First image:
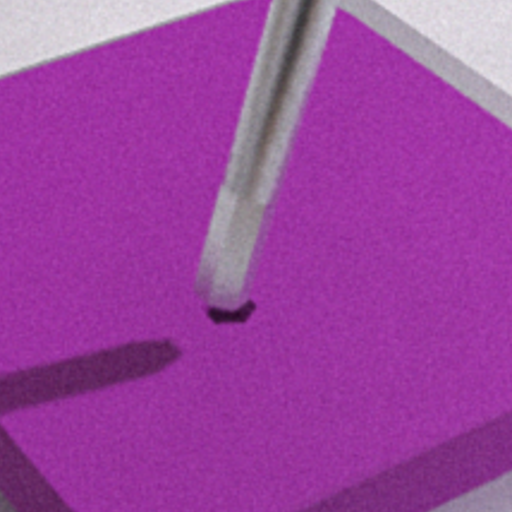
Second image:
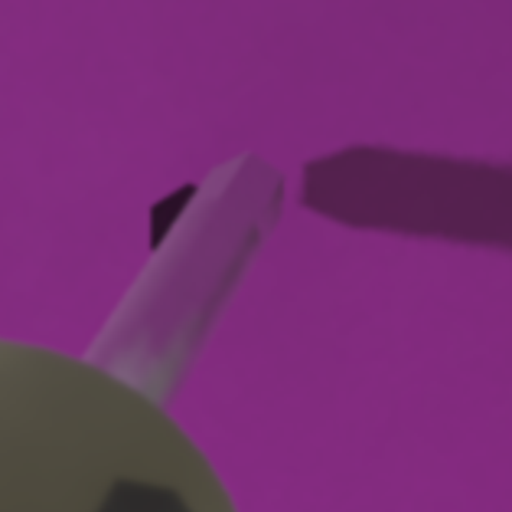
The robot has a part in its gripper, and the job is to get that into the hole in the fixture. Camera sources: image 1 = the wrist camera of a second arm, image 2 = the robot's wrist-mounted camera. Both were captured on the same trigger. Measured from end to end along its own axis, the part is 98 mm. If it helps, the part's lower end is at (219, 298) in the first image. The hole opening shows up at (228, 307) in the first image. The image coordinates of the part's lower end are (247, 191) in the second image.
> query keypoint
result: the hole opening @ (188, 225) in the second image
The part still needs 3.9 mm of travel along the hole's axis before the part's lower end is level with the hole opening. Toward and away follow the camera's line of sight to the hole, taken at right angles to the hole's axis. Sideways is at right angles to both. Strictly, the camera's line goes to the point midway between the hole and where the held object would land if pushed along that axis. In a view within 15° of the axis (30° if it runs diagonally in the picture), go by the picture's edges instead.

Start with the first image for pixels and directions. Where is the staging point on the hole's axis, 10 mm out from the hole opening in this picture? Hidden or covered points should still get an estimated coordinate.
(228, 211)

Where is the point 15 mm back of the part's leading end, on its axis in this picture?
(267, 131)

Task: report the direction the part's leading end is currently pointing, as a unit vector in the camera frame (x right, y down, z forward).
[-0.25, 0.79, 0.56]

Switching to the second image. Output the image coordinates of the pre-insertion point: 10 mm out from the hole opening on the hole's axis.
(212, 273)

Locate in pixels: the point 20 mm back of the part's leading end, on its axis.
(180, 299)

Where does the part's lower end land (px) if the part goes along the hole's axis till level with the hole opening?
(237, 174)

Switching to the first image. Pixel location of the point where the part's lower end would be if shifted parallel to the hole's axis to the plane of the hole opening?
(219, 335)

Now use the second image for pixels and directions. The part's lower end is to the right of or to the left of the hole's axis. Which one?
Right

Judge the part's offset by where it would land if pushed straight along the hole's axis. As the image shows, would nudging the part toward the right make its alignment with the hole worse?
Yes

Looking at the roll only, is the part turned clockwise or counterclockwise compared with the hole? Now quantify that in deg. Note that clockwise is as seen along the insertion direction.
3° clockwise

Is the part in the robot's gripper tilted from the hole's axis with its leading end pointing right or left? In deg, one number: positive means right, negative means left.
+16

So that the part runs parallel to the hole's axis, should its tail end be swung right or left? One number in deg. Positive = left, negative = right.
-16

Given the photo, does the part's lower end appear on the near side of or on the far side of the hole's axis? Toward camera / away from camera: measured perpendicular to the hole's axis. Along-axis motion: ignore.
Near side

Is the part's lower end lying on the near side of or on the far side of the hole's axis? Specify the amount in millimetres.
1 mm to the near side
